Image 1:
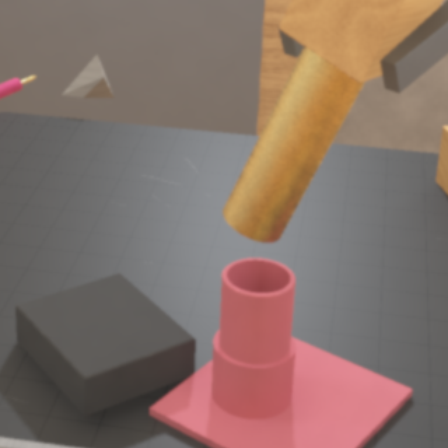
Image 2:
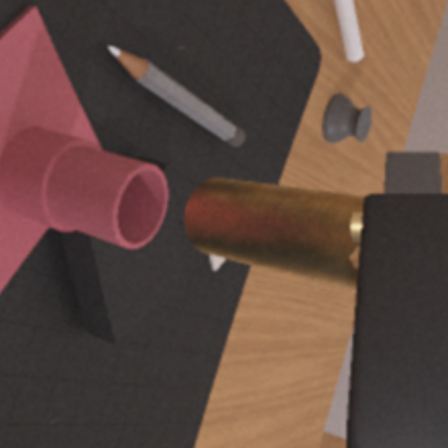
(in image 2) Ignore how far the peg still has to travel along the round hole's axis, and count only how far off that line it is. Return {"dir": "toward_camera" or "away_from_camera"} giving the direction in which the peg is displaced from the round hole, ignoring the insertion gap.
{"dir": "away_from_camera"}
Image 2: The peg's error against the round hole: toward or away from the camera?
Away
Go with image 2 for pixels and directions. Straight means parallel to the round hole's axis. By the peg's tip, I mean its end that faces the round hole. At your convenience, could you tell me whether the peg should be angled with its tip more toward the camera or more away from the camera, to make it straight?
Toward
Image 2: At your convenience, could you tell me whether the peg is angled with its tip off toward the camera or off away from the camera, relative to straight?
Away
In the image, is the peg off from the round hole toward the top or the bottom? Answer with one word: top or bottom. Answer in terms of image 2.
top
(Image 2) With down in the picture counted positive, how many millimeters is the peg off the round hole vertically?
-4 mm
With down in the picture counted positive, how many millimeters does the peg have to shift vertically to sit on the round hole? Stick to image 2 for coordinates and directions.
4 mm
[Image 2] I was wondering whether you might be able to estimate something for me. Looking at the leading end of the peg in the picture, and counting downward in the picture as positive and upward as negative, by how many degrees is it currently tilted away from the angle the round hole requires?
+3°
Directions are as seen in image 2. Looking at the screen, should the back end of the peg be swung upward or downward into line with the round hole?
downward
